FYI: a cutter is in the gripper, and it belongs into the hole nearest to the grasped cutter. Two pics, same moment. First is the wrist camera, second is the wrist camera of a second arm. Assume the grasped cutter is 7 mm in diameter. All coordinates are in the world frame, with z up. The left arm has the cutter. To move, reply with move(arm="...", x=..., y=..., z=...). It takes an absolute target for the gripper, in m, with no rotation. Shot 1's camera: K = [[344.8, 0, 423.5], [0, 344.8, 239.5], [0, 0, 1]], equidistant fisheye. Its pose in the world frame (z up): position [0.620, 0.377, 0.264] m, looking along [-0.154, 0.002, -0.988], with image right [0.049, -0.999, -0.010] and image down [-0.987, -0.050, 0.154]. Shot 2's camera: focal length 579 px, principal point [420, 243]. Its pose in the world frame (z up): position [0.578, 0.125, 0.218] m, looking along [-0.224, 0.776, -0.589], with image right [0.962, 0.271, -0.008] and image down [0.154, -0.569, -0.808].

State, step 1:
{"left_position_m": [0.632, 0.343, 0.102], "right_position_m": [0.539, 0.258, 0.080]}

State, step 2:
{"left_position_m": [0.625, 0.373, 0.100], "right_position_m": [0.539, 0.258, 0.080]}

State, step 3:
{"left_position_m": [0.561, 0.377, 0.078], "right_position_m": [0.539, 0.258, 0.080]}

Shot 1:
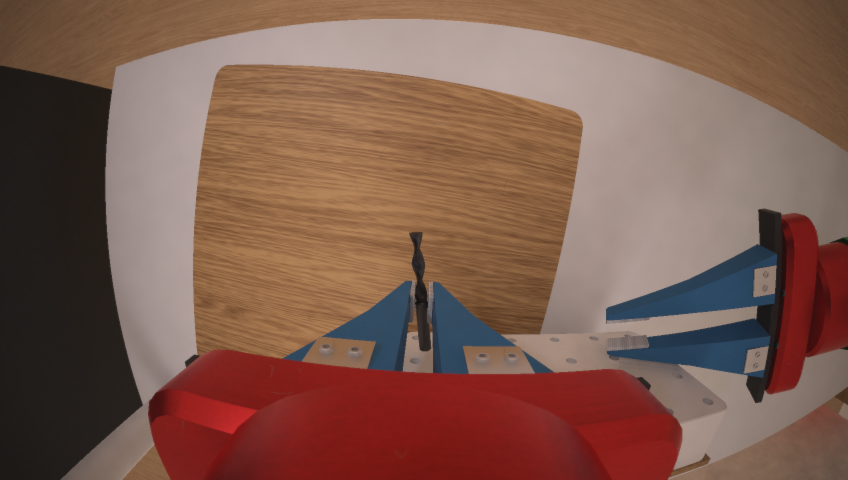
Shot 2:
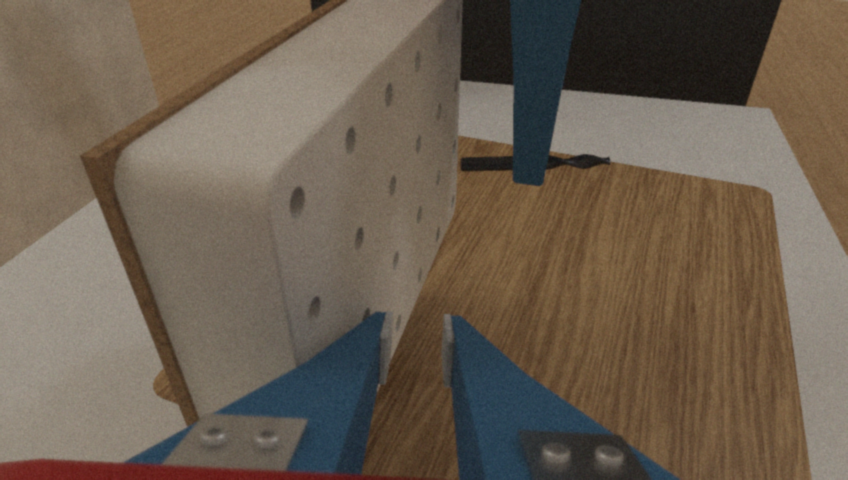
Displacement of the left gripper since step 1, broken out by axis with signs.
[-0.071, 0.034, -0.024]
